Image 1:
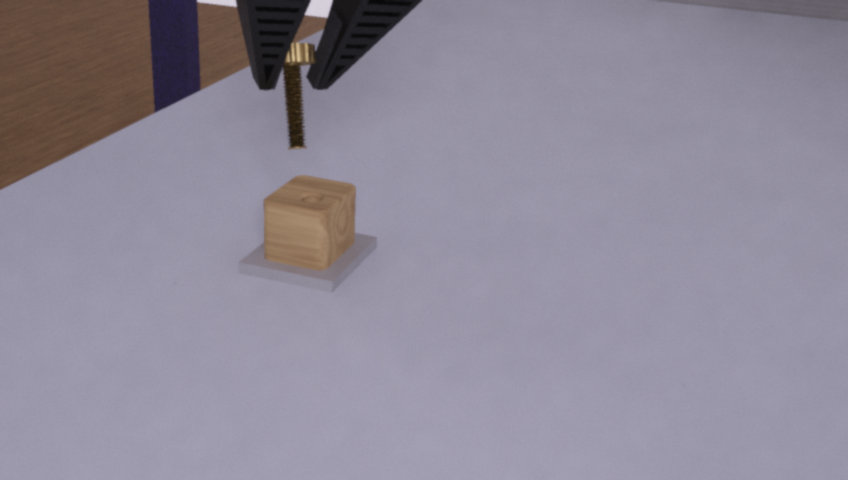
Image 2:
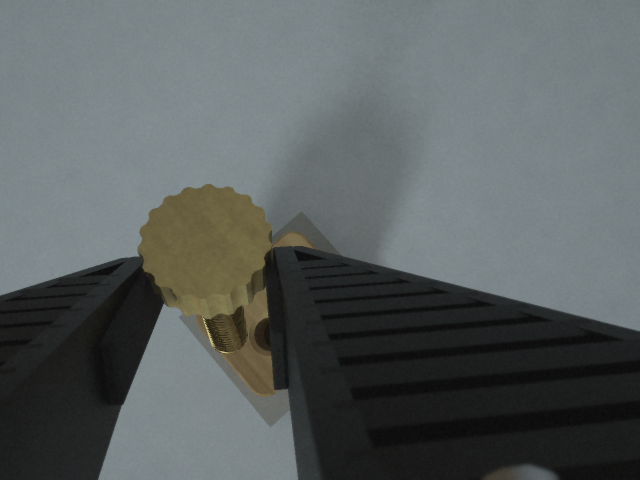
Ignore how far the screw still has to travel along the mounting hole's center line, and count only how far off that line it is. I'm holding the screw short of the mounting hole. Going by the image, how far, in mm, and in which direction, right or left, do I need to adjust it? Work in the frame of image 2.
6.5 mm, right
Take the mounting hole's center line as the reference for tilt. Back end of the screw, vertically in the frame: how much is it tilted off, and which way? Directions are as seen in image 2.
20.3°, up
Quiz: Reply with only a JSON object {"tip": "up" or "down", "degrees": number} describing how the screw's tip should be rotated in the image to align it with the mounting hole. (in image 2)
{"tip": "up", "degrees": 20.3}
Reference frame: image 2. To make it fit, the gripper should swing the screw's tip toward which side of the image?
Right
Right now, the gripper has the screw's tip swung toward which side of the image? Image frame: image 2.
Left
